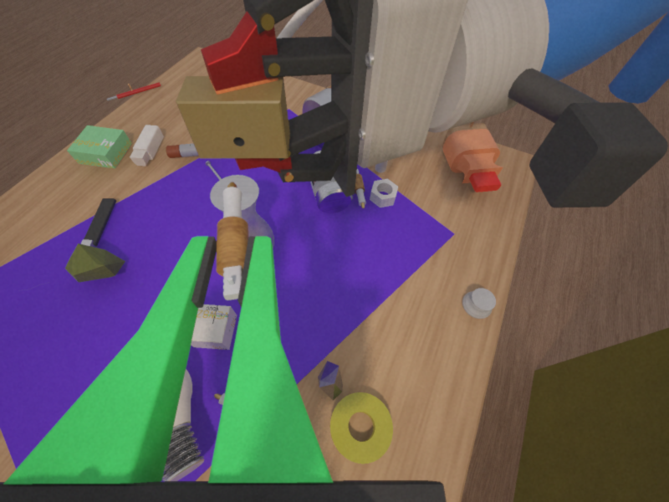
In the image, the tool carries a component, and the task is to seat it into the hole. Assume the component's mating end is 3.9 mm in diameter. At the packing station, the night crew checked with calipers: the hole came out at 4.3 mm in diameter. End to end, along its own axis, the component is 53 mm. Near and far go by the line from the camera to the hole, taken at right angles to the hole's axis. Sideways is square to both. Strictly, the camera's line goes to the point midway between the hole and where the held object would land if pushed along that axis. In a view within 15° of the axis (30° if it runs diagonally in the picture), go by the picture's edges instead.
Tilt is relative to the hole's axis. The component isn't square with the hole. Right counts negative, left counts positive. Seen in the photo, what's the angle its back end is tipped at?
-8.3°

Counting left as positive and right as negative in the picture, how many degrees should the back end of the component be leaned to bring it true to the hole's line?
8.3°

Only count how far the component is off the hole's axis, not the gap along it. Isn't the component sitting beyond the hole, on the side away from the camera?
Yes

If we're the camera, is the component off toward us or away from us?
away from us

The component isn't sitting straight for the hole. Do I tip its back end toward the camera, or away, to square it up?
Away

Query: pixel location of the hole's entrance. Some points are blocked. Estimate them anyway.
[239, 141]

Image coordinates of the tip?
[232, 183]

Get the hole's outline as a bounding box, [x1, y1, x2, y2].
[233, 137, 244, 146]

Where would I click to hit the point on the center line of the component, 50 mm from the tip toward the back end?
[233, 287]

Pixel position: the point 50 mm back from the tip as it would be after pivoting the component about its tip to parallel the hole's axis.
[210, 290]

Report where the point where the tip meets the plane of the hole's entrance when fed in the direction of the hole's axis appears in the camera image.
[236, 165]

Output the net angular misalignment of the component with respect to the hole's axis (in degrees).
9.1 deg
